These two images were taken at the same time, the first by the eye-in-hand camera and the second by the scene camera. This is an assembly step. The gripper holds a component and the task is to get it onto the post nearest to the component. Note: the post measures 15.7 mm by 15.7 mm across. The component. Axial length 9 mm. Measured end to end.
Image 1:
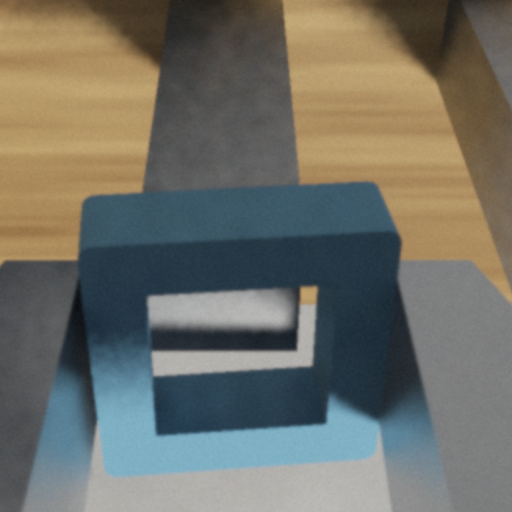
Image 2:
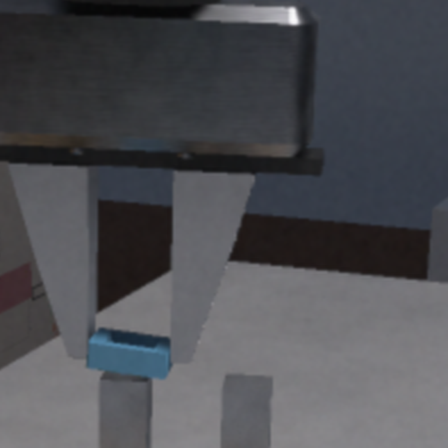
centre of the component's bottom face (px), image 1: (233, 307)
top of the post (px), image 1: (221, 293)
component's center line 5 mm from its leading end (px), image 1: (237, 339)
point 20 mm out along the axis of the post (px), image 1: (218, 445)
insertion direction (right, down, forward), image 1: [0.00, -0.65, 0.76]
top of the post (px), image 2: (126, 374)
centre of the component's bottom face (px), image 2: (130, 365)
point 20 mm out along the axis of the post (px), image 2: (127, 315)
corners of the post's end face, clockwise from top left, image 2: (106, 367), (152, 369), (147, 382), (99, 379)
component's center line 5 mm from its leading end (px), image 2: (132, 351)
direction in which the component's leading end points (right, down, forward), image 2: [-0.13, 0.94, 0.30]
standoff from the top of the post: 2.9 mm
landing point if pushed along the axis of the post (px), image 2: (130, 374)
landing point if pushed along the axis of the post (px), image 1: (233, 288)

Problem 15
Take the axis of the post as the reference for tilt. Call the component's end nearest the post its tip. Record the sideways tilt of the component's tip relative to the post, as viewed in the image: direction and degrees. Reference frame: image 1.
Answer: Left, 5.4°

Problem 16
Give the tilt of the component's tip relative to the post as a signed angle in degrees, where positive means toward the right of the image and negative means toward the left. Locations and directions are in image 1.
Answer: -5.4°

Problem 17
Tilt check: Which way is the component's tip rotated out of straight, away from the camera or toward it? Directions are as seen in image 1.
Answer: The tip is rotated 3.2° away from the camera.

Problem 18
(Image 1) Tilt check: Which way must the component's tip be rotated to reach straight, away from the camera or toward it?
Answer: The tip must be rotated 3.2° toward the camera.

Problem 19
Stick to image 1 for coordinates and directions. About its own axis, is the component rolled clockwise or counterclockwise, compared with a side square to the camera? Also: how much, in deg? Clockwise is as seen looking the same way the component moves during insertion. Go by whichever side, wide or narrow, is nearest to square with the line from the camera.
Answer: clockwise, 6.6°

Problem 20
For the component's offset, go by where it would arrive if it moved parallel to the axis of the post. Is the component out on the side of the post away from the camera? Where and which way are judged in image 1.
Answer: No

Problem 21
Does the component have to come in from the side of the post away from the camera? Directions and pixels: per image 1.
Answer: No
